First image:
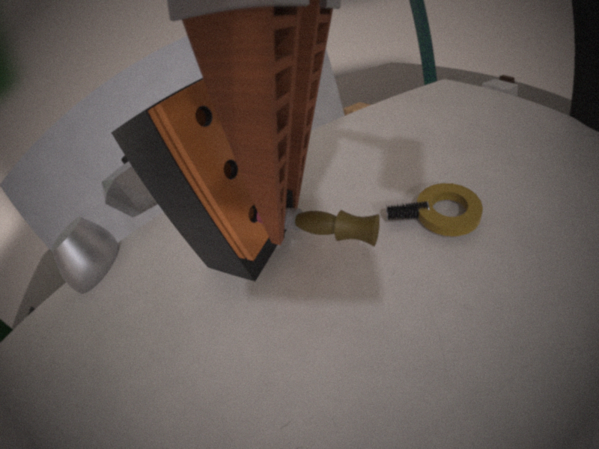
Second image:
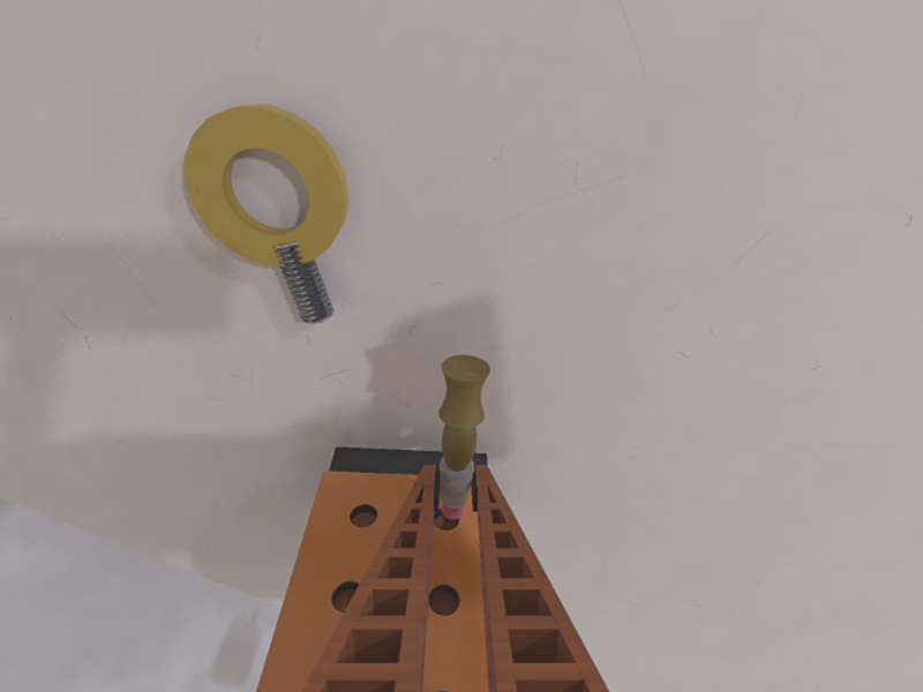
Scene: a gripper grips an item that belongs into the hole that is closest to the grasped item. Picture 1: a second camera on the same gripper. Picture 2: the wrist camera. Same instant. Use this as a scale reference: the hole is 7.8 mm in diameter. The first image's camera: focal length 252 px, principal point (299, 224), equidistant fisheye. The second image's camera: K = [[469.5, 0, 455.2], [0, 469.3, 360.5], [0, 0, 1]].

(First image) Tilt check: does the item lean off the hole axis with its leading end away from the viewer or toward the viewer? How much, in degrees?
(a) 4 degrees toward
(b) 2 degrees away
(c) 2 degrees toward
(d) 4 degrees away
c
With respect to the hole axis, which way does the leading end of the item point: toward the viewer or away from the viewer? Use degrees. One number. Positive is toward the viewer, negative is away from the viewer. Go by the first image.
2
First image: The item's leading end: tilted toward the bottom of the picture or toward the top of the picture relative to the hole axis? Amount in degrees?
2 degrees up
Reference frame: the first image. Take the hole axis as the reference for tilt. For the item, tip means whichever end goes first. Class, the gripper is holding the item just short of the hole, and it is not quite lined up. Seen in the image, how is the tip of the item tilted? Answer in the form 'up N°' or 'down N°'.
up 2°
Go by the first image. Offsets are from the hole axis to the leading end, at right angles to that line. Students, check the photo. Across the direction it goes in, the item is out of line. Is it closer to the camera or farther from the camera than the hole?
Closer
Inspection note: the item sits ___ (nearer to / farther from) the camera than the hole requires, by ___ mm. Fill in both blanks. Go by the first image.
Nearer to, 2.2 mm
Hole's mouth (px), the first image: (254, 213)
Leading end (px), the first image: (261, 215)
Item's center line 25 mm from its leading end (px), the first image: (312, 221)
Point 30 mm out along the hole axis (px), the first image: (312, 218)
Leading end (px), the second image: (452, 510)
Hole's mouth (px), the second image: (445, 518)
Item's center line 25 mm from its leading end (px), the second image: (458, 447)
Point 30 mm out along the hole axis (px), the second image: (451, 449)
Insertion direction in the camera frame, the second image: [-0.06, 0.82, 0.57]
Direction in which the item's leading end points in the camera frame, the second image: [-0.06, 0.84, 0.53]
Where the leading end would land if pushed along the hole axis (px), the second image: (451, 522)
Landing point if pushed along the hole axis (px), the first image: (251, 214)
